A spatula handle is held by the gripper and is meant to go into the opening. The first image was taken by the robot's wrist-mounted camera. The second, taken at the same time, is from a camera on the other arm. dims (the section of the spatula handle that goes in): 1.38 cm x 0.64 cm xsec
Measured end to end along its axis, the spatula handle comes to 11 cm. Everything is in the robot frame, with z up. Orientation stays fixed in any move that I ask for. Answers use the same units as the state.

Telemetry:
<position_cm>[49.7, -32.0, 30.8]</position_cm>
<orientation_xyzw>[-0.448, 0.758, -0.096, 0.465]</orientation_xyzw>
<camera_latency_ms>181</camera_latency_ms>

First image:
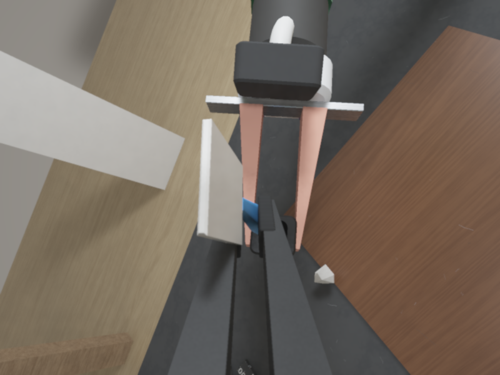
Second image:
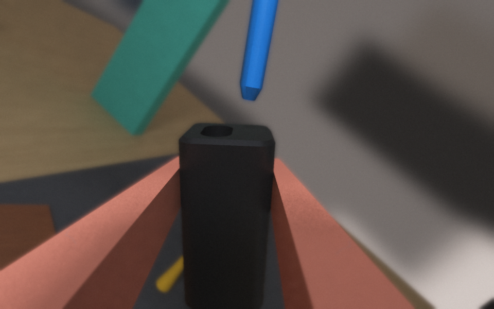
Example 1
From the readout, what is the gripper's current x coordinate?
49.7
